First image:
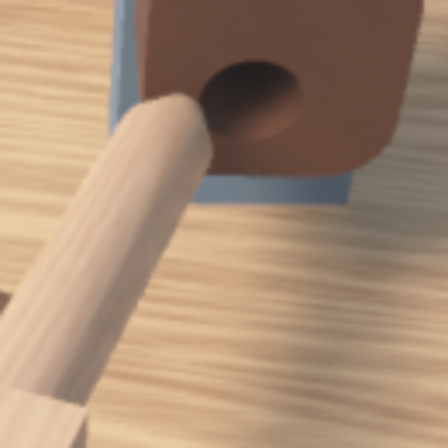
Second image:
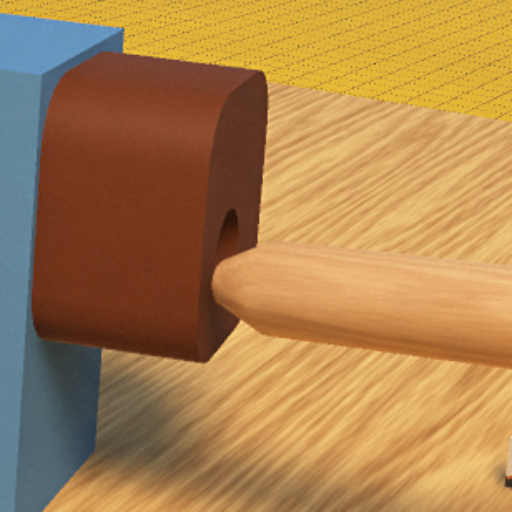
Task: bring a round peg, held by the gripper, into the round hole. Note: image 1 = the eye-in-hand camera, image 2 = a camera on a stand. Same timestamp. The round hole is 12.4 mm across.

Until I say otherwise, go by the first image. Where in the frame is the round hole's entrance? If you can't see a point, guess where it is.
(250, 101)
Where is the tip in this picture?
(180, 114)
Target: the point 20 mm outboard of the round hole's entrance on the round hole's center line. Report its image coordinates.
(266, 217)
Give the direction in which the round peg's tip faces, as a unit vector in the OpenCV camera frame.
[0.34, -0.59, 0.73]
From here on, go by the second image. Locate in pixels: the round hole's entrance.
(225, 257)
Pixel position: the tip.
(225, 282)
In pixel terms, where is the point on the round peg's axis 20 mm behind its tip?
(368, 299)
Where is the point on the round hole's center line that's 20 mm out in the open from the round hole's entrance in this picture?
(384, 279)
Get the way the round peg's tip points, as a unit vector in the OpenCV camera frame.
[-0.86, -0.05, 0.51]
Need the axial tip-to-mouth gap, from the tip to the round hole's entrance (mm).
2.0
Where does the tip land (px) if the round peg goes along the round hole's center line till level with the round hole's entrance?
(208, 279)
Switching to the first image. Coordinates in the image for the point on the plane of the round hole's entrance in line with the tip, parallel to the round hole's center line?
(179, 104)
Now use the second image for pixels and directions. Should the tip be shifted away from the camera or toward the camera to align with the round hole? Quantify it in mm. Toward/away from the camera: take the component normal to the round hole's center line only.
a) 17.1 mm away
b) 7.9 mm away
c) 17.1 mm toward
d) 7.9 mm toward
b
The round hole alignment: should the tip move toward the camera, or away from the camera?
Away
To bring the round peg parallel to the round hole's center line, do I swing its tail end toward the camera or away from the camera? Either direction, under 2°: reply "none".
Away
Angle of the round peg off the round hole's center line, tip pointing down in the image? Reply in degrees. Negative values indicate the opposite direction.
1
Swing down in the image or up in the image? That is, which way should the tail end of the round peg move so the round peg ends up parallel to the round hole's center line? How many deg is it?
1° down
